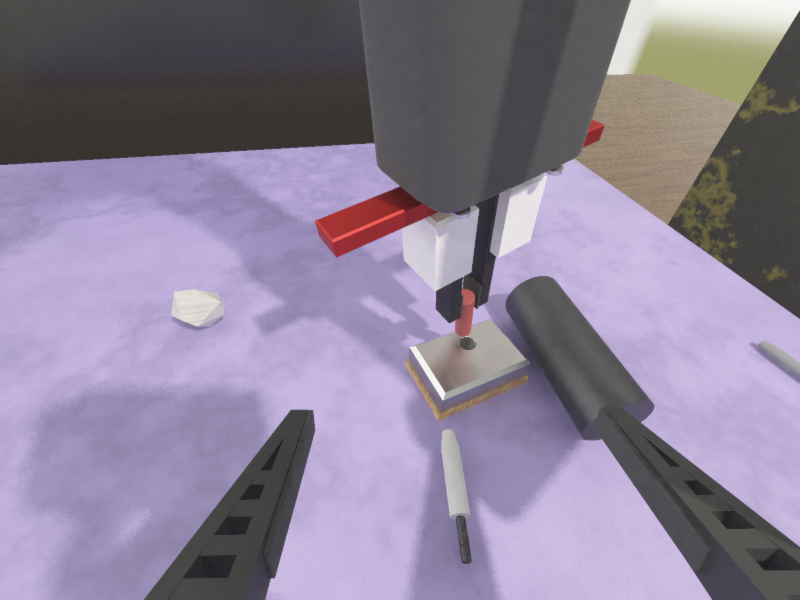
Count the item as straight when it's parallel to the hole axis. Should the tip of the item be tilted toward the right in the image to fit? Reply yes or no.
no

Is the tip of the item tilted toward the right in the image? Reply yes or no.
yes

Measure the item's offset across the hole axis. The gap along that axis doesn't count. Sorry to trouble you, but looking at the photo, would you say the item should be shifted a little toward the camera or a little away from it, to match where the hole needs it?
toward

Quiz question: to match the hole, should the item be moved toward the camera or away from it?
Toward it

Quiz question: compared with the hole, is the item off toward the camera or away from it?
Away from it

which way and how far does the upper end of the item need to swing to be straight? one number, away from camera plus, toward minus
+18°

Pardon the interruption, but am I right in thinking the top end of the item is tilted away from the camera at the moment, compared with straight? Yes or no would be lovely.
No

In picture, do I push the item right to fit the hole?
Yes
